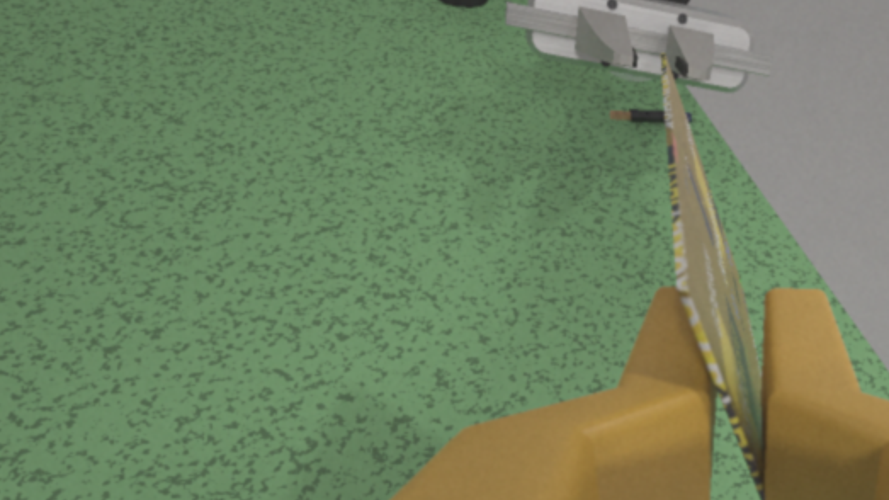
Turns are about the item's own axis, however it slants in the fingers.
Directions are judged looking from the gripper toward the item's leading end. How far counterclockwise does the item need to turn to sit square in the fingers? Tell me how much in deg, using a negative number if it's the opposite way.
-17
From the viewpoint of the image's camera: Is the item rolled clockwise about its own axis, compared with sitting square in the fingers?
No
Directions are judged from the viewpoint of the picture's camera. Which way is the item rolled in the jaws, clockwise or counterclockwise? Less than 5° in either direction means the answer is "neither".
Counterclockwise
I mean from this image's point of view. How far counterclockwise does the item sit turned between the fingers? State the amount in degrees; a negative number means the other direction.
17
